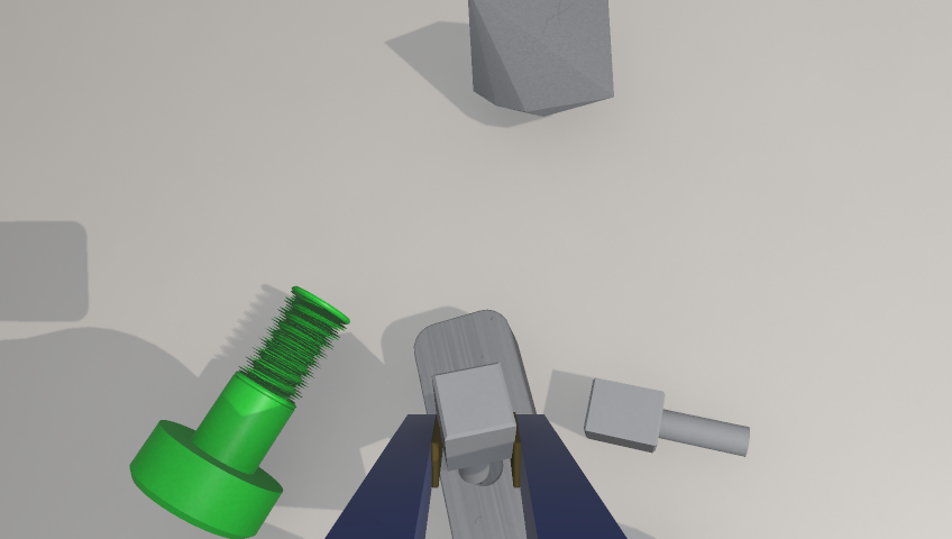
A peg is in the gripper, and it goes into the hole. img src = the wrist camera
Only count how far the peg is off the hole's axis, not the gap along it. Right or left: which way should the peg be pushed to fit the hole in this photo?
It should be pushed to the right.
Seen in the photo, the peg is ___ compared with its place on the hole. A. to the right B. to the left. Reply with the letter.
B
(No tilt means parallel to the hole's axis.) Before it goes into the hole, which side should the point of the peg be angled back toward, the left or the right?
It should be angled back toward the right.
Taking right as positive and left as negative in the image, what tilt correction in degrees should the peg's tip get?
10°
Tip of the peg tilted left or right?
Left
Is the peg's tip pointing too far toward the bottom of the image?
Yes
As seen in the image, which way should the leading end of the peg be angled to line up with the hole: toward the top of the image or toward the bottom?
top
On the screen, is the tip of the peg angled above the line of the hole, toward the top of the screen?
No
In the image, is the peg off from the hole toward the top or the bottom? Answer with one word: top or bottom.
bottom
